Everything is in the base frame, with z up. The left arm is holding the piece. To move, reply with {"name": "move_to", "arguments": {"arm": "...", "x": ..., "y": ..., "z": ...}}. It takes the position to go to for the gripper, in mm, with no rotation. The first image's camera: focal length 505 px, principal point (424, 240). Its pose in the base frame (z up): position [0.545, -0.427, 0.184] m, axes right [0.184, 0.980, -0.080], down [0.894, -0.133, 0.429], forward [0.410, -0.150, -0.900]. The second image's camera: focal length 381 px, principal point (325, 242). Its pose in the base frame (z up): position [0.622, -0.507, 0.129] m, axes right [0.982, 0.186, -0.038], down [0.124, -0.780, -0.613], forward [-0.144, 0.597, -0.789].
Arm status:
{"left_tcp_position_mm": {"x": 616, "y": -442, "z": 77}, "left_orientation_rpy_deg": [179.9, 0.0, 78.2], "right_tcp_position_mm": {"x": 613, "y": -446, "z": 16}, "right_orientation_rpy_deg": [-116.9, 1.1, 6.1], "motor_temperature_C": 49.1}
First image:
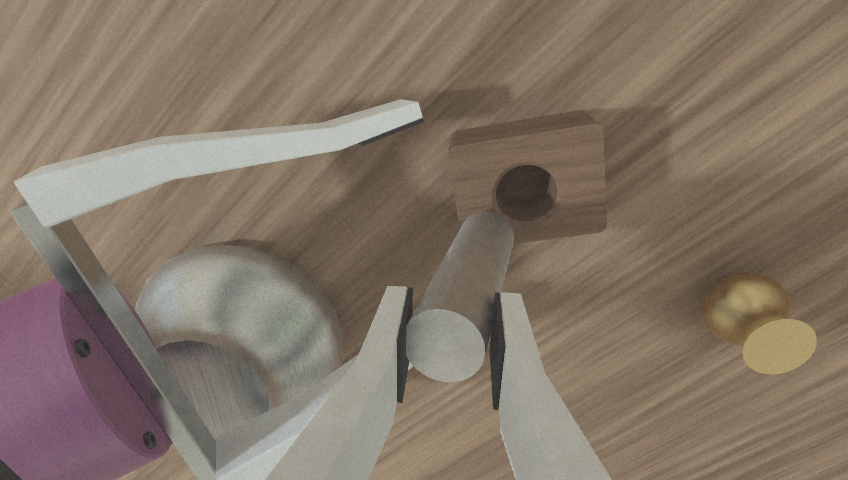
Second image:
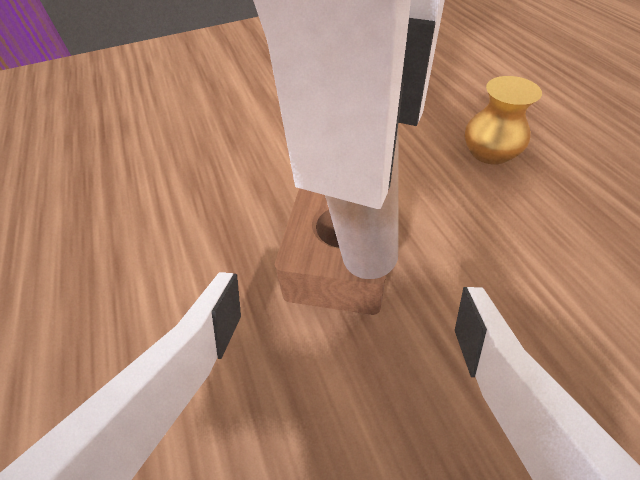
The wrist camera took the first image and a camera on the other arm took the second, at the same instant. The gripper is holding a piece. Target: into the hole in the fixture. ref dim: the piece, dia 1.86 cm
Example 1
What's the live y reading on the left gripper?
-442 mm
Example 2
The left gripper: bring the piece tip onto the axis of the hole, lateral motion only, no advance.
{"name": "move_to", "arguments": {"arm": "left", "x": 605, "y": -427, "z": 77}}
